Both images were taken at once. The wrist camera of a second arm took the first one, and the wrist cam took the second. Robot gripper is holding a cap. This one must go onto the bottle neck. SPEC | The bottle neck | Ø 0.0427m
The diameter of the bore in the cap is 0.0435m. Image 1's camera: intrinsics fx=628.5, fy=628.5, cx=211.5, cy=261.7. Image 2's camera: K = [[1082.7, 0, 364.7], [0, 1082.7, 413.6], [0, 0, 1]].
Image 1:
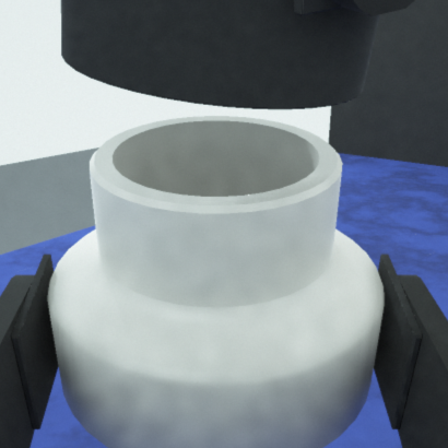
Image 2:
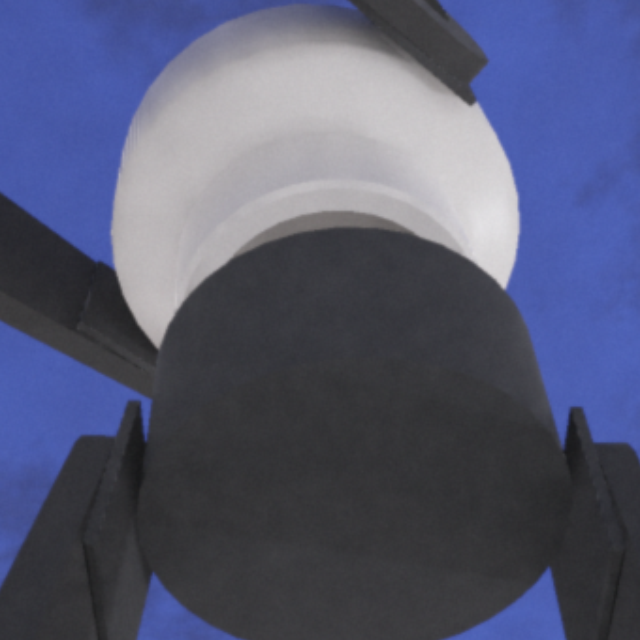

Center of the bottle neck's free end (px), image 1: (215,153)
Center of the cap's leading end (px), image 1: (213,66)
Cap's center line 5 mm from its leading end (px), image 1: (217,33)
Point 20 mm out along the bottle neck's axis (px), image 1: (215,30)
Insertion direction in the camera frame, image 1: [0.00, 0.86, 0.51]
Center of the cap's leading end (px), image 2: (346,388)
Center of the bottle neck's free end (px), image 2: (333,329)
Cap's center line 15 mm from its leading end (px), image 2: (353,472)
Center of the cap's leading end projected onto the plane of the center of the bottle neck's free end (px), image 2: (336,328)
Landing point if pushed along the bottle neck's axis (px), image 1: (214,152)

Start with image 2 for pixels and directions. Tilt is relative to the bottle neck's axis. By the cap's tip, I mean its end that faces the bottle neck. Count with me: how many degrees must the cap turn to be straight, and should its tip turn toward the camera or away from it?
6 degrees, away from the camera.

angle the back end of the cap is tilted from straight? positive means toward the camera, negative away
-6°

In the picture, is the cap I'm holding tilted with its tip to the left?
No

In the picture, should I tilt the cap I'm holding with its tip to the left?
Yes
